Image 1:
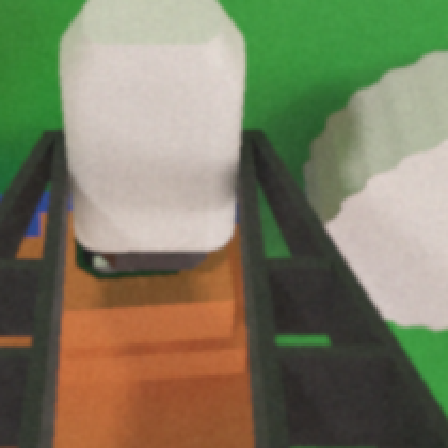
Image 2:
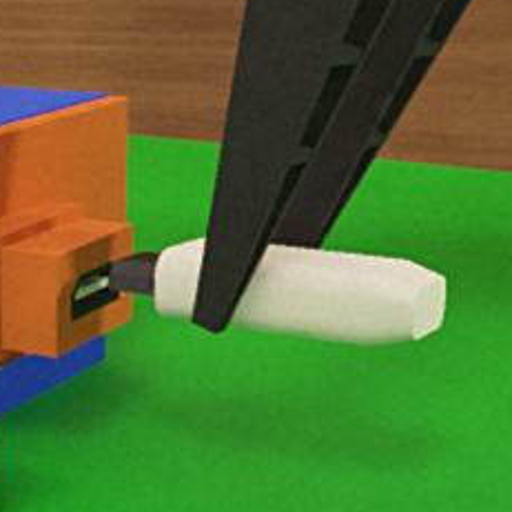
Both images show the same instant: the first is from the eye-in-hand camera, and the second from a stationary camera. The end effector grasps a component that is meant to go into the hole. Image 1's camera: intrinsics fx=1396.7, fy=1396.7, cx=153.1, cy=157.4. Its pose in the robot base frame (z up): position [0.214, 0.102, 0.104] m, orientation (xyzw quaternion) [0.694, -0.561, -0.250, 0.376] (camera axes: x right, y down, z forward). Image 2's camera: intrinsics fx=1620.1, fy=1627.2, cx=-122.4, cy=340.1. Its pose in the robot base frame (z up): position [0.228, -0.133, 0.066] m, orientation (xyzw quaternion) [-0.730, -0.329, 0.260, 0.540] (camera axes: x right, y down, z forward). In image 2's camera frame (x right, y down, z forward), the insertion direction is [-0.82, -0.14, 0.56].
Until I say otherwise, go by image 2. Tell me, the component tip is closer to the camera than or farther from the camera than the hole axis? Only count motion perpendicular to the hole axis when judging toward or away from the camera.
closer
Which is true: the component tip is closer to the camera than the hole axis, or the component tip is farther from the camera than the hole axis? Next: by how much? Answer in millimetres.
3.5 mm closer
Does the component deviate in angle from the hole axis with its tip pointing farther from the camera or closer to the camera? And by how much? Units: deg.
0°
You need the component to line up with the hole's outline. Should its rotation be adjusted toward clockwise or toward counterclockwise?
It should be adjusted toward counterclockwise.
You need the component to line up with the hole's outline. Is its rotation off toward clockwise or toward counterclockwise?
It's off toward clockwise.
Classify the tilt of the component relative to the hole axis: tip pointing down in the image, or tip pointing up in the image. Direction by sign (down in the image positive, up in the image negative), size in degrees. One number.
0
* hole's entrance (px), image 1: (134, 255)
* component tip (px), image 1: (153, 256)
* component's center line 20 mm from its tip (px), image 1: (153, 168)
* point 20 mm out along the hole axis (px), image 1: (132, 171)
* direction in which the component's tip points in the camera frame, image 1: [0.00, 0.59, 0.81]
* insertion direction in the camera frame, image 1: [0.00, 0.59, 0.80]
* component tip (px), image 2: (128, 268)
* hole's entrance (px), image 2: (96, 289)
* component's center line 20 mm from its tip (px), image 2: (248, 284)
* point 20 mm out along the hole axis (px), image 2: (211, 305)
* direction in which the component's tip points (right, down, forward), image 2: [-0.82, -0.14, 0.56]
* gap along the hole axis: 6.9 mm
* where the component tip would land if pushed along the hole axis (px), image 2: (89, 263)
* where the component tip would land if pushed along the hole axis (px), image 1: (154, 283)
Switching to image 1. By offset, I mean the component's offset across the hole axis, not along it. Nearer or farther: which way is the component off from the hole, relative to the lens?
Nearer
